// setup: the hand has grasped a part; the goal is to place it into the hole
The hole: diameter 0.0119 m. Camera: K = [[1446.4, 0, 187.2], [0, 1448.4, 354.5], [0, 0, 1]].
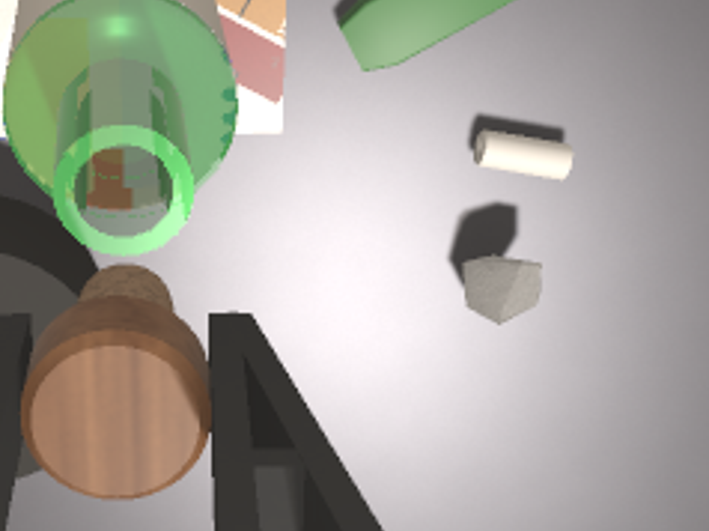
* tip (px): (125, 307)
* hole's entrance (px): (123, 191)
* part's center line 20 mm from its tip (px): (117, 398)
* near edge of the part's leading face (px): (124, 263)
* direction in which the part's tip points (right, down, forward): [0.00, -0.42, 0.91]
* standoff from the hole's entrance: 32.9 mm
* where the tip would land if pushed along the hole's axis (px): (121, 178)
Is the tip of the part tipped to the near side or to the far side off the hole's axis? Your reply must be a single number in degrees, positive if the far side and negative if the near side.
4
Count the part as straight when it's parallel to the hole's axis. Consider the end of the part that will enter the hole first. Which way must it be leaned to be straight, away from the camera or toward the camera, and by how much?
Toward the camera, 4°
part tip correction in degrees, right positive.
-3
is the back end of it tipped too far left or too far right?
left
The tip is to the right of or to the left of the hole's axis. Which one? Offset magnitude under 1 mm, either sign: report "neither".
neither
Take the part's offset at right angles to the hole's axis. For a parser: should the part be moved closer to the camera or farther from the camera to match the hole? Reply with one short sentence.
It should be moved farther from the camera.
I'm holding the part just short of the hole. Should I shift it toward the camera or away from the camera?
I should shift it away from the camera.
